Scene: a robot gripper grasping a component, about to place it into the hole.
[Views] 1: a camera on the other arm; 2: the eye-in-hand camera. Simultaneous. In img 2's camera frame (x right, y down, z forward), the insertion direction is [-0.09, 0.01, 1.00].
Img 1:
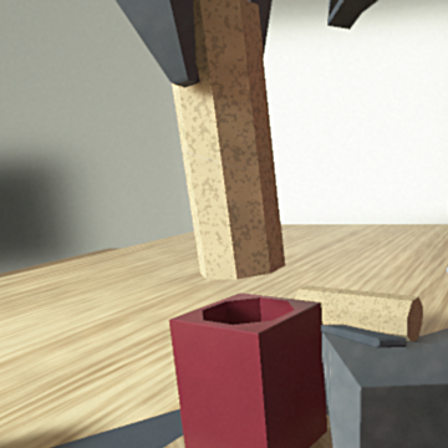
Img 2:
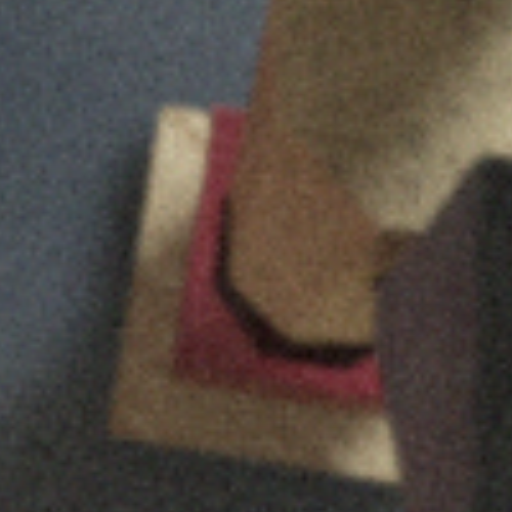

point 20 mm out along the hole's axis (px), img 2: (334, 235)
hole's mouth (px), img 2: (322, 258)
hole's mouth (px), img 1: (247, 310)
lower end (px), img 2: (331, 238)
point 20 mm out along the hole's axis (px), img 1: (242, 251)
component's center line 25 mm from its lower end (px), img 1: (233, 191)

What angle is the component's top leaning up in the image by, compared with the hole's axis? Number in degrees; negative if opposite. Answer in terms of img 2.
1

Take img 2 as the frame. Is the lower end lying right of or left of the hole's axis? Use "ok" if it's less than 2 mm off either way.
ok
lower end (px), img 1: (243, 269)

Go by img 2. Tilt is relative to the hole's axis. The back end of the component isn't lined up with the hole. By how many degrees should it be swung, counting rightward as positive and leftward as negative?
-2°

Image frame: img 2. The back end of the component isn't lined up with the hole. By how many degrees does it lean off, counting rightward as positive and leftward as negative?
+2°
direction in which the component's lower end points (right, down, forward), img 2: [-0.13, 0.03, 0.99]
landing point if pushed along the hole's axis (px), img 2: (323, 254)
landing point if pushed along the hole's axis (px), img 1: (246, 310)
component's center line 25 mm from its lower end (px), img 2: (358, 198)
